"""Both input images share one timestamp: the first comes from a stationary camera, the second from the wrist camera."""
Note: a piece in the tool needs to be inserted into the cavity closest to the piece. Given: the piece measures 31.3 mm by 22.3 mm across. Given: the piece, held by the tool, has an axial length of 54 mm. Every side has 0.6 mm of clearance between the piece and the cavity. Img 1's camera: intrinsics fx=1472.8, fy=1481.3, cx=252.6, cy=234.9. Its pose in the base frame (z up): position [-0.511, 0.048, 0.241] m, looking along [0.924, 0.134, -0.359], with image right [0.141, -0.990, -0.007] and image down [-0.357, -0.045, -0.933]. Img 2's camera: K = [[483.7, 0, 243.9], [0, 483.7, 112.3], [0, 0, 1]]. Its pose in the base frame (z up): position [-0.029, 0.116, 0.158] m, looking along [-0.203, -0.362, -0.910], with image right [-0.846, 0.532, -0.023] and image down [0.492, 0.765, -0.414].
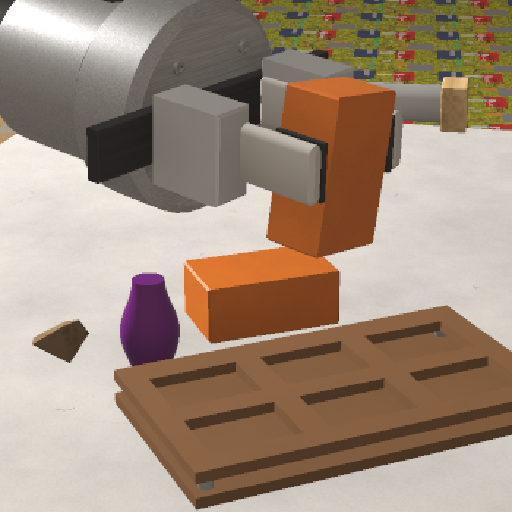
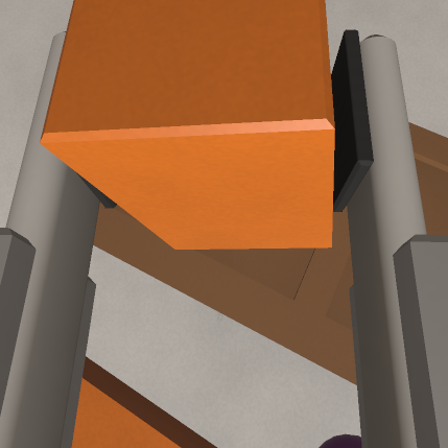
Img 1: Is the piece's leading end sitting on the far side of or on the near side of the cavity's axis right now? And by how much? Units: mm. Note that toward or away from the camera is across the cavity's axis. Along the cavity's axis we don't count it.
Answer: 1.0 mm to the far side
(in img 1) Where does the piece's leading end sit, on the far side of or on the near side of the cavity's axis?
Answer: Far side
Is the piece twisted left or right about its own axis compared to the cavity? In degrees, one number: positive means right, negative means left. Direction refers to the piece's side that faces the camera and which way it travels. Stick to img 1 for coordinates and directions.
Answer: 25
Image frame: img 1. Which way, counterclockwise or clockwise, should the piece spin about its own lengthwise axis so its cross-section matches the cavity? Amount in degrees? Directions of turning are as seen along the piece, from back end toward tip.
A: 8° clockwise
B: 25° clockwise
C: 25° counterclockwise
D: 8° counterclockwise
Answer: B
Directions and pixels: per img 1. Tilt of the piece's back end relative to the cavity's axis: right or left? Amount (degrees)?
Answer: 7° right
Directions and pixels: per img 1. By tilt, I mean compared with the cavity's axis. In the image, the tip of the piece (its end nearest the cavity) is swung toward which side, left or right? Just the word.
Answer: left
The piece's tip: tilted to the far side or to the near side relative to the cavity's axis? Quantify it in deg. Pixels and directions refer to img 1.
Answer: 4° to the near side
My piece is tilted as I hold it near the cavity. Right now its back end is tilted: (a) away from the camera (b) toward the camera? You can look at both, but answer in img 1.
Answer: a
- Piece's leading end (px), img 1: (319, 242)
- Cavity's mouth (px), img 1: (315, 362)
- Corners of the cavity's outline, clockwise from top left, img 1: (259, 357), (341, 341), (371, 367), (287, 384)
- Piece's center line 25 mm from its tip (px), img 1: (329, 172)
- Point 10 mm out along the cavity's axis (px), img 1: (315, 336)
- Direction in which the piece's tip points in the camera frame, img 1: [-0.12, 0.95, 0.30]
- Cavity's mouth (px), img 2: (259, 236)
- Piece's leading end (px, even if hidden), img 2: (253, 195)
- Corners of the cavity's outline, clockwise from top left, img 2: (227, 178), (325, 224), (293, 300), (191, 248)
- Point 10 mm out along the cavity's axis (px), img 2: (259, 229)
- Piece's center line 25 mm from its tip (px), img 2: (232, 148)
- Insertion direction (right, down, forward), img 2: [0.02, 0.41, 0.91]
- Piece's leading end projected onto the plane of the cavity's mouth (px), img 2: (254, 235)
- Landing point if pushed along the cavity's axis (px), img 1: (318, 360)
